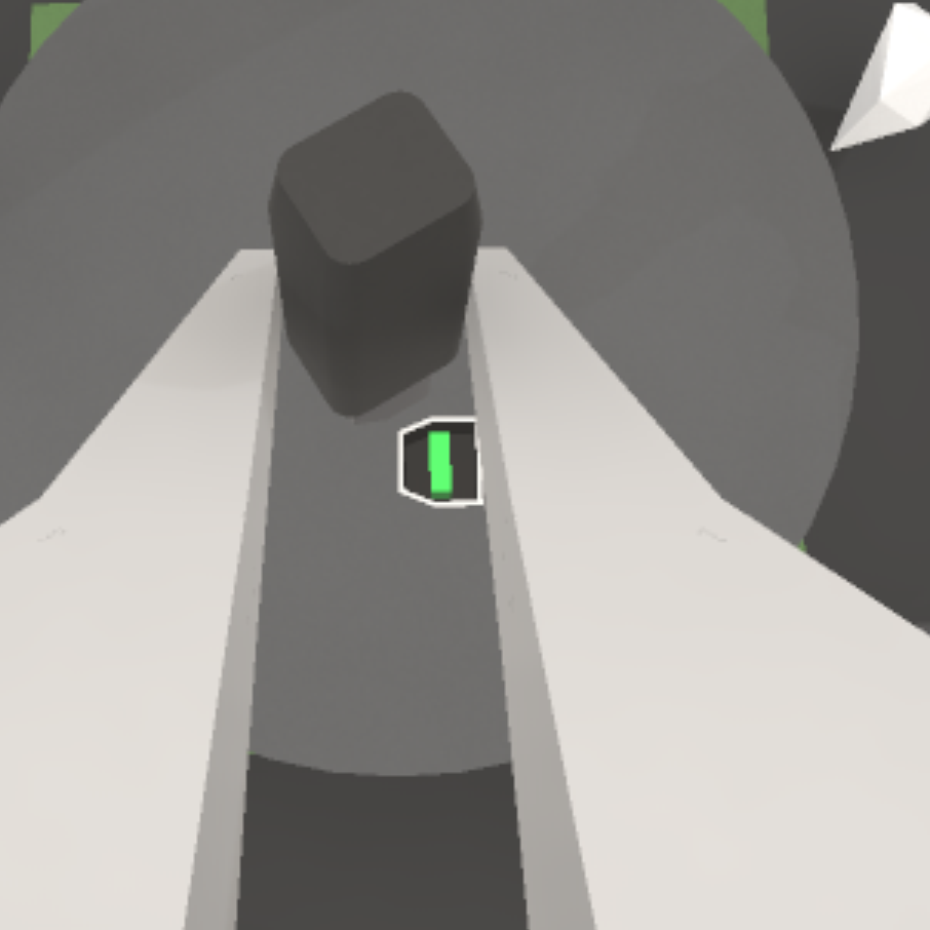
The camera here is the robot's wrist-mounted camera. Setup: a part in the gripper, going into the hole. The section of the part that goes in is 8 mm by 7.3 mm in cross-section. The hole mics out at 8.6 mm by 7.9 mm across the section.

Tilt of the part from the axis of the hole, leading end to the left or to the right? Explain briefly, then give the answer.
Leading end at [371, 380]
30 mm back along its center line: [374, 261]
If it were straight, that would be at [355, 318]
The difference has a component of 19.1 px to the right
At about 13.49 px/mm, that's 19.1 / 13.49 = 1.4 mm
Its tail end leans asin(1.4 / 30) = 3° that way, so its leading end points to the left
Final answer: Left
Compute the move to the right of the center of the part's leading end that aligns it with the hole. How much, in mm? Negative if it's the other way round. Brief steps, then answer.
Leading end at [371, 380], hole at [440, 461]
Gap along the axis ≈ 25.5 mm
Pushed straight in, it lands at [381, 416]
Its miss has a component of 58.0 px to the left
Scale that way ≈ 9.18 px/mm
Offset = 58.0 / 9.18 = 6.3 mm
Final answer: 6.3
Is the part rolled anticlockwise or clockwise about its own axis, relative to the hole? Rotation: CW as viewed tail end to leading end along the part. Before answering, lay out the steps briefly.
Across its leading end, its midline runs from [338, 400] to [405, 361]
Matched to the hole, that would run from [332, 381] to [411, 380]
So it's rolled about 31° anticlockwise
Final answer: Anticlockwise
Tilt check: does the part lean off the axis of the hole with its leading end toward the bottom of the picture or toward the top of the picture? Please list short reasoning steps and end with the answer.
Leading end at [371, 380]
30 mm back along its center line: [374, 261]
If it were straight, that would be at [355, 318]
The difference has a component of 58.0 px toward the top of the picture
At about 13.19 px/mm, that's 58.0 / 13.19 = 4.4 mm
Its tail end leans asin(4.4 / 30) = 8° that way, so its leading end points toward the bottom of the picture
Final answer: Down
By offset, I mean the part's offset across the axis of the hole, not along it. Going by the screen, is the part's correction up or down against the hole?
The correction is down on the screen.
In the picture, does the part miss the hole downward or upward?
It misses upward in the picture.
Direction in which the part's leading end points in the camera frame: [0.03, 0.35, 0.94]
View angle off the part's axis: 17°
